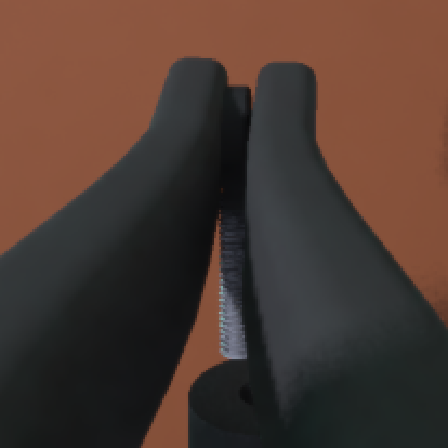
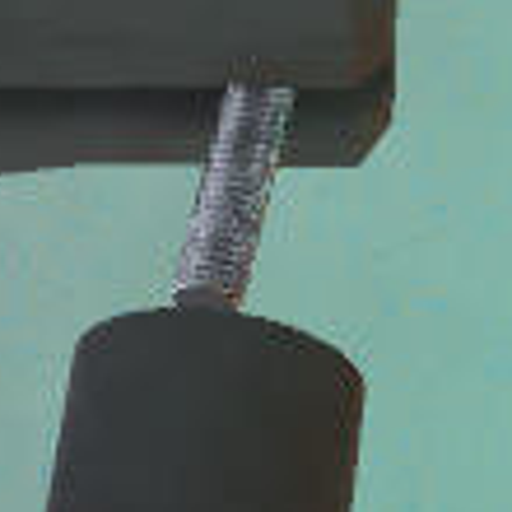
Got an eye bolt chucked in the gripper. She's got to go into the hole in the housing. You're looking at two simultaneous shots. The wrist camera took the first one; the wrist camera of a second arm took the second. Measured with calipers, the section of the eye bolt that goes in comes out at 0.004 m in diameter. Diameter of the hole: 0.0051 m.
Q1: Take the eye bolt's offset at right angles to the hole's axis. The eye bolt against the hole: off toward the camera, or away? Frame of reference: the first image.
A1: toward the camera
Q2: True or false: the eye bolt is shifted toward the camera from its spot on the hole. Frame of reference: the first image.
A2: True
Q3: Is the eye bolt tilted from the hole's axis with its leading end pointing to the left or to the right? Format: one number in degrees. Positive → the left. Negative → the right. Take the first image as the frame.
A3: -1
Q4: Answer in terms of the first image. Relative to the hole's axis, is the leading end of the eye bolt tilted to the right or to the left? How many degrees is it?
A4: right, 1°
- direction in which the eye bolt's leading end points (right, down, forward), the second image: [-0.19, 0.85, -0.49]
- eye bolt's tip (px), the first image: (239, 351)
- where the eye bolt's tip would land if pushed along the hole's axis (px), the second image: (191, 394)
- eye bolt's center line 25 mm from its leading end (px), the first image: (237, 106)
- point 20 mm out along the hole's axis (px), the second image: (266, 55)
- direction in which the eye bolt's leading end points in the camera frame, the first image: [0.00, 1.00, 0.08]
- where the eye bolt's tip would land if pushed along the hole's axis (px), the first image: (238, 401)
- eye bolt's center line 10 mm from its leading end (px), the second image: (245, 150)
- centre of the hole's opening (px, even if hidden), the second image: (219, 376)
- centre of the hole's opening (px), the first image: (263, 392)
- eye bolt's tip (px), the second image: (205, 303)
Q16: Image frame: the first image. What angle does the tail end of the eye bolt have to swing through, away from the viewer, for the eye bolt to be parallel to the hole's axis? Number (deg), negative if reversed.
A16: -5
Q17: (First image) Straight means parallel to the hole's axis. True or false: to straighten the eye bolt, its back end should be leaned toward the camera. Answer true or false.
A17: true
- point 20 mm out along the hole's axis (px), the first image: (267, 208)
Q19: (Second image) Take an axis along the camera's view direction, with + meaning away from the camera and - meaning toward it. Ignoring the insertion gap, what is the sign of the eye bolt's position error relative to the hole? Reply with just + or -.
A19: +
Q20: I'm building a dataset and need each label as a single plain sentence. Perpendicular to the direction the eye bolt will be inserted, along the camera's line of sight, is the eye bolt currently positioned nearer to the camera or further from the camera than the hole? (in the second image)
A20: It is positioned further from the camera.
